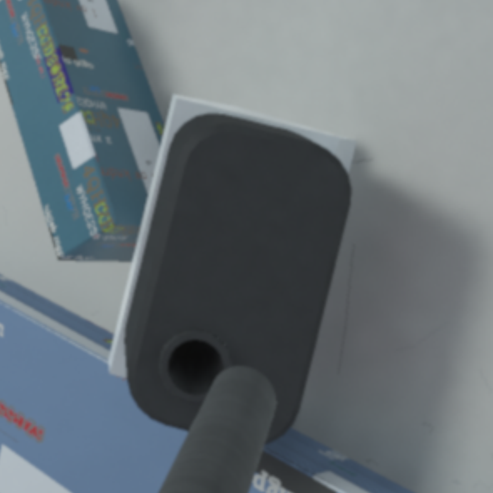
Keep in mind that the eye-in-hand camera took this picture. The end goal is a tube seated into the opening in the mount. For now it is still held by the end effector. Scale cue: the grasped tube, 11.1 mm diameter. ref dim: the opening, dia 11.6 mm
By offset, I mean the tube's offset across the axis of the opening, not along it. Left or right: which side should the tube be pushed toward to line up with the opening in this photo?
left
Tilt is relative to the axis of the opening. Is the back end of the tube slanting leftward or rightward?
It slants leftward.
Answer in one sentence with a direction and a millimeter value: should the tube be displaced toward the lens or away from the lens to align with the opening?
It should be displaced 5 mm away from the lens.
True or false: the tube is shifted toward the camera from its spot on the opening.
True
